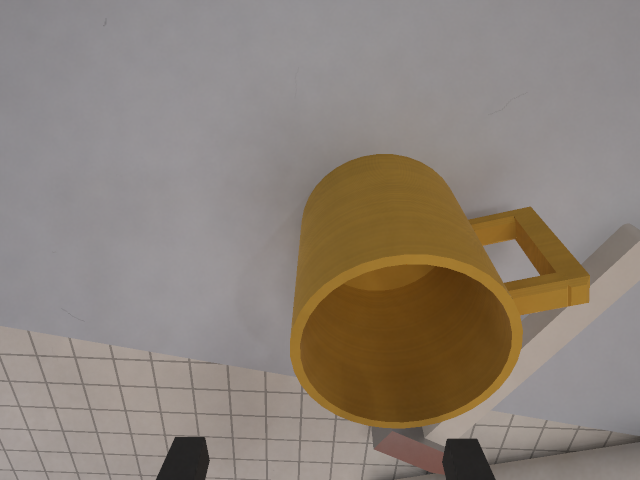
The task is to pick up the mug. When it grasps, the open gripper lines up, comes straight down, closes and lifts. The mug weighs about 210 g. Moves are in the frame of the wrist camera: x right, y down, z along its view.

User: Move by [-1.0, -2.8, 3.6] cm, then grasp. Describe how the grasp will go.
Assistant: It's held firmly, and lifts cleanly.

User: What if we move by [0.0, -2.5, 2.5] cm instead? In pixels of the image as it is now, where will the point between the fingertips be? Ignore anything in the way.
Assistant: [324, 337]
